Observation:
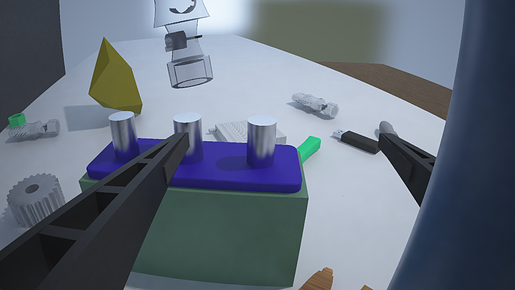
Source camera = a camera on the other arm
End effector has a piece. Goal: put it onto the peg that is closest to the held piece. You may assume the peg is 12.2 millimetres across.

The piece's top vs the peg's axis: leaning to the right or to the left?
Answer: Left

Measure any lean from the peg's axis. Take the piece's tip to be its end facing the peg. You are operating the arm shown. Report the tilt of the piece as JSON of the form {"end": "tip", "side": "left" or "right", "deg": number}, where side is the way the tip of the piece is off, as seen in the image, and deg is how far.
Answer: {"end": "tip", "side": "right", "deg": 9}

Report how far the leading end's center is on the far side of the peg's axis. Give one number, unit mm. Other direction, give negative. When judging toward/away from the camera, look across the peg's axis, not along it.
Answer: 6.3

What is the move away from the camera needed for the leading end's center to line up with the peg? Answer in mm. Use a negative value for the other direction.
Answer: -6.3

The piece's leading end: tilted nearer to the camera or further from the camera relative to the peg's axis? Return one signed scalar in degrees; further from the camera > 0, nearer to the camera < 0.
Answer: -4

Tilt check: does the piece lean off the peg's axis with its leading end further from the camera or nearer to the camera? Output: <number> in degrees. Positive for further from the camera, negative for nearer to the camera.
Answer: -4
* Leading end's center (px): (192, 82)
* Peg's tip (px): (187, 117)
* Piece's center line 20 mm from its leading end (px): (183, 37)
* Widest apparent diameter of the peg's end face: 28 px
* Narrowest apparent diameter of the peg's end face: 10 px
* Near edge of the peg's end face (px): (187, 122)
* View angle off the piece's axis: 80°
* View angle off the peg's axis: 69°
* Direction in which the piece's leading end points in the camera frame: [0.13, 0.90, 0.42]
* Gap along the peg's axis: 13.4 mm
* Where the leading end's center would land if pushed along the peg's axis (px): (193, 111)
